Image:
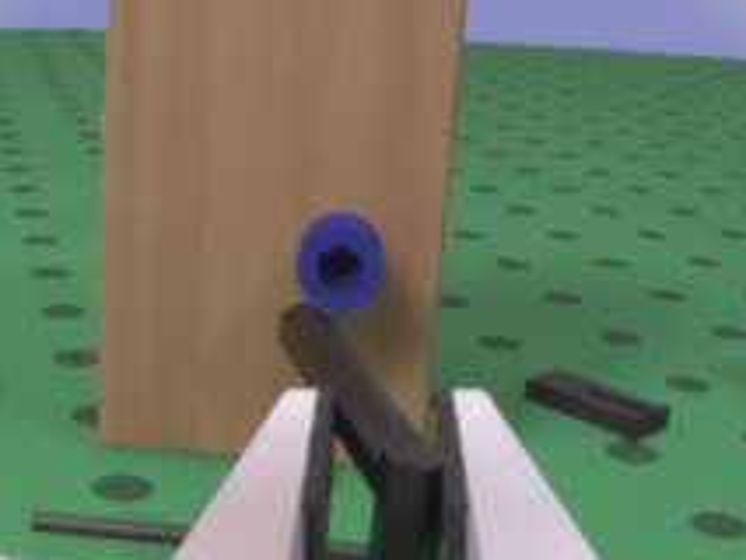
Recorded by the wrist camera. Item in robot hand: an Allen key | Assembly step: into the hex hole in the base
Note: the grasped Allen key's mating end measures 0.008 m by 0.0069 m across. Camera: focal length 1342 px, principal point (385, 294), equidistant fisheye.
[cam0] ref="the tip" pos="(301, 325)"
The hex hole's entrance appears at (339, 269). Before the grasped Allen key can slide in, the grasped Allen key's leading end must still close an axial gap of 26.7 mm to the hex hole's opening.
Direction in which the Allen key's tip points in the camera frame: [-0.27, -0.30, 0.92]
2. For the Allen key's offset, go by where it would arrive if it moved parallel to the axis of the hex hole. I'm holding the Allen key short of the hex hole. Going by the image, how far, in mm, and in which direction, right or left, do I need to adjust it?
4.4 mm, right
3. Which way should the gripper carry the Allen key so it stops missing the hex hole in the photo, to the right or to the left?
It should carry it to the right.
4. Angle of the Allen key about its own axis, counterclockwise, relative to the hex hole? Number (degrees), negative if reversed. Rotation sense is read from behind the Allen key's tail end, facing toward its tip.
-2.1
